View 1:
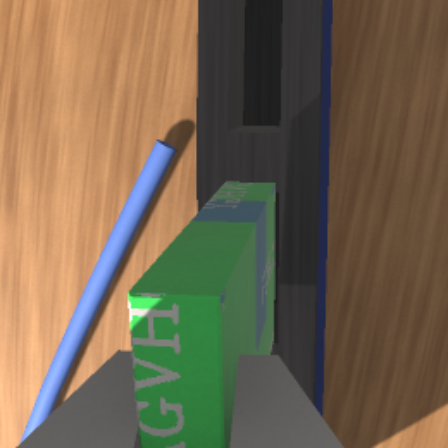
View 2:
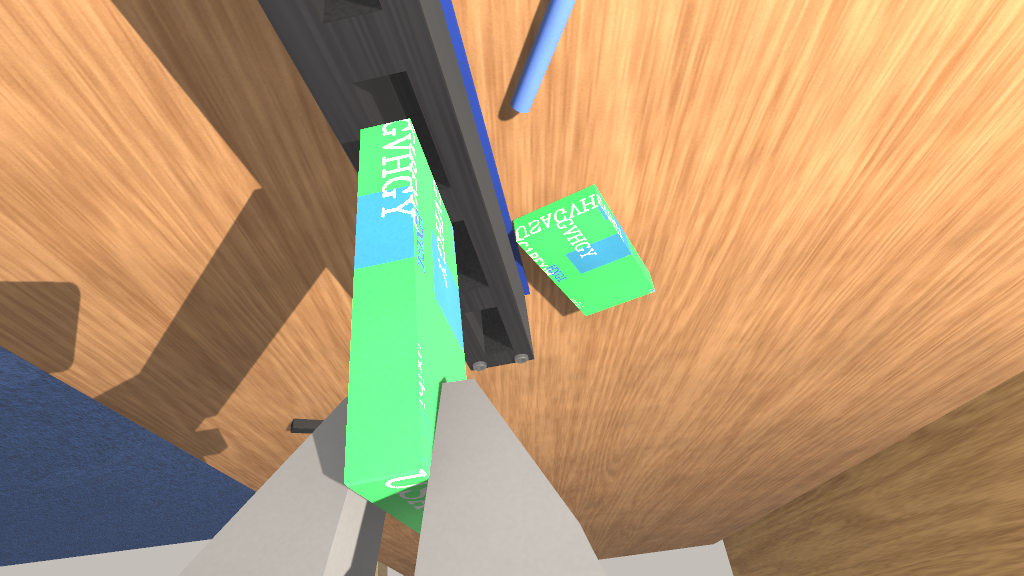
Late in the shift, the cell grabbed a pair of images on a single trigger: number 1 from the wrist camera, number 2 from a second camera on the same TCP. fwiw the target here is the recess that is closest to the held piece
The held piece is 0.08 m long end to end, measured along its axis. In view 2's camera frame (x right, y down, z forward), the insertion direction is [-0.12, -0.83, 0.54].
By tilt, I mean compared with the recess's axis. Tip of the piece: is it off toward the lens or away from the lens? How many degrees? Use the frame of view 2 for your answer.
Away from the lens, 2.8°
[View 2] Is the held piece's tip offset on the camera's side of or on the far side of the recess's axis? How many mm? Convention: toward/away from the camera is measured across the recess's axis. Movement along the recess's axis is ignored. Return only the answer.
4.4 mm to the far side
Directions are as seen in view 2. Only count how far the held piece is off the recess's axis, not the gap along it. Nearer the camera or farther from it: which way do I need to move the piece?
Nearer the camera.
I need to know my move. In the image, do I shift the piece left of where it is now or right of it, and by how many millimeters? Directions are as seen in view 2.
Left of it, 1.0 mm
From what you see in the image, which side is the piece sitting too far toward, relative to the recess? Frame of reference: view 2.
The right
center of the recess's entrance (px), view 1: (253,269)
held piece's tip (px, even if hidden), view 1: (250,261)
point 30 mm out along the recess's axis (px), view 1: (239,304)
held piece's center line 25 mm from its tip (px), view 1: (236,296)
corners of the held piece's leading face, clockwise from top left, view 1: (227,183), (273,184), (272,335), (229,333)
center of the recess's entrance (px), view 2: (406,141)
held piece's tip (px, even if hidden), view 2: (411,182)
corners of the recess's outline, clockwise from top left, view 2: (351,83), (406,70), (451,188), (407,197)
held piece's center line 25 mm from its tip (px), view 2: (414,259)
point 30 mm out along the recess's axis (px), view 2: (408,232)
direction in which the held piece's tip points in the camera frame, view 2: [-0.13, -0.80, 0.58]
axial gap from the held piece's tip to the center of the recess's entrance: 10.2 mm
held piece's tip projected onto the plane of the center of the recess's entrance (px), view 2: (411,154)
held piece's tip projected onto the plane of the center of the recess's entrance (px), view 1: (254,251)
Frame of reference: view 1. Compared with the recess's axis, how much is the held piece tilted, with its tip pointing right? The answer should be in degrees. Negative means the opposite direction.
1.1
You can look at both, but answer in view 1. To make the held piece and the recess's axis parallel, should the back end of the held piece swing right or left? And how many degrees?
1.1° right
